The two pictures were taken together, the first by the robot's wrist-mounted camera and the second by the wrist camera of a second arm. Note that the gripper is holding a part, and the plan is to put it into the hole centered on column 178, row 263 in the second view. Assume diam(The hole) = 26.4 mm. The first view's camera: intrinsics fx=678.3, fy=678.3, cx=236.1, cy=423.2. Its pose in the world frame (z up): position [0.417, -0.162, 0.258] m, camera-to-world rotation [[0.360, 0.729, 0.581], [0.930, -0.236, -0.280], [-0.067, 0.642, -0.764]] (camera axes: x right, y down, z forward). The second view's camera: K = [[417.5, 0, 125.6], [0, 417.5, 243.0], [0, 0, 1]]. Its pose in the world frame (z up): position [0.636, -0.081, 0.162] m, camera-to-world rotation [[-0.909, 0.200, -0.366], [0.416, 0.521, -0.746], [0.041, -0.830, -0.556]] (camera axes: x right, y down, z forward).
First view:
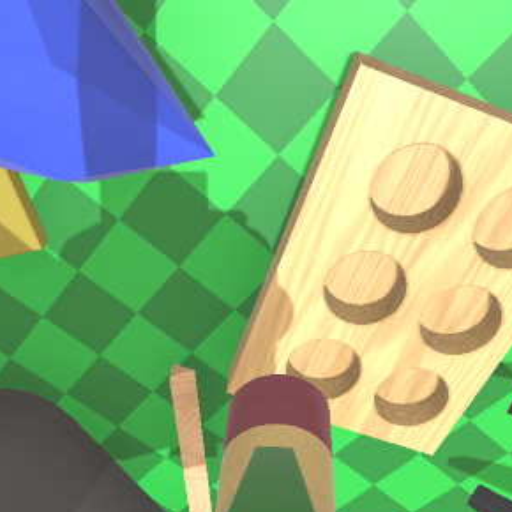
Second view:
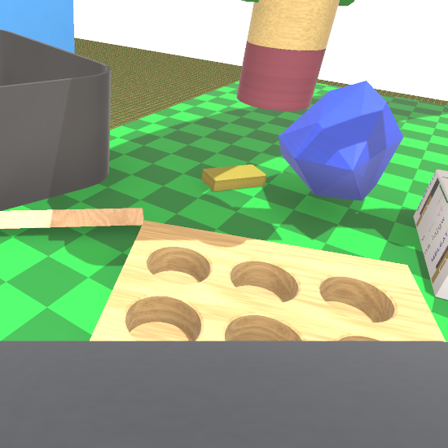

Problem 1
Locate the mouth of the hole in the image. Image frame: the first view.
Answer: (323, 371)

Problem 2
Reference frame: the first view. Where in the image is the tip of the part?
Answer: (278, 414)

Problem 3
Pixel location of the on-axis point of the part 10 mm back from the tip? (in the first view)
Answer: (277, 440)

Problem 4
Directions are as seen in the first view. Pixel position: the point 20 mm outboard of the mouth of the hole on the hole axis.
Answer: (325, 407)

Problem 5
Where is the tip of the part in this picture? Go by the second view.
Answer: (272, 101)

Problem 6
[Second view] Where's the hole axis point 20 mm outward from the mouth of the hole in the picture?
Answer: (184, 221)

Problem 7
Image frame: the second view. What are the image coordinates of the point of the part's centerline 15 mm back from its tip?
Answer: (282, 57)

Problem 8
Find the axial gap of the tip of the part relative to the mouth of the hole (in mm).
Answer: 62.0

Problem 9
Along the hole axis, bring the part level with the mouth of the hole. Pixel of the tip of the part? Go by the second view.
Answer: (239, 242)

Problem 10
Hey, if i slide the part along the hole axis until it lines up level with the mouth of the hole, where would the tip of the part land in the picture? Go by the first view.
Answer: (282, 294)

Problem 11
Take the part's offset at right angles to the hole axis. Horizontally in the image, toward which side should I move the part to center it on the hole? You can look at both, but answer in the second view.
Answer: The left.

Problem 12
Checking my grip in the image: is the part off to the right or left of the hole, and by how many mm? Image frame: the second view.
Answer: Right, 23.6 mm

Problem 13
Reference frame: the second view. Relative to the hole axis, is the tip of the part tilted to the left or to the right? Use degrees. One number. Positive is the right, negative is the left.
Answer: 0

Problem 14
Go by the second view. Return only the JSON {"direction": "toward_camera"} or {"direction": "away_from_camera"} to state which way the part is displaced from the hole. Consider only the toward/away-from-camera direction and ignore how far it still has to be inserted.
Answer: {"direction": "away_from_camera"}

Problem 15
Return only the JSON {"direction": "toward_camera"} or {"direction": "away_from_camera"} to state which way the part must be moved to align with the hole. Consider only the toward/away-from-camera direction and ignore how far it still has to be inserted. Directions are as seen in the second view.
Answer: {"direction": "toward_camera"}

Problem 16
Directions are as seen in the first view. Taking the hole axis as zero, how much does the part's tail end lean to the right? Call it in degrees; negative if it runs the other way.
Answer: 0

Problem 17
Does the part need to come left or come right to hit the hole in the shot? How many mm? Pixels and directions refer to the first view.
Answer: Right, 13.3 mm

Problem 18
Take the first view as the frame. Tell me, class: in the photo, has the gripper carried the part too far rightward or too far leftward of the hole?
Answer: It has carried it too far leftward.
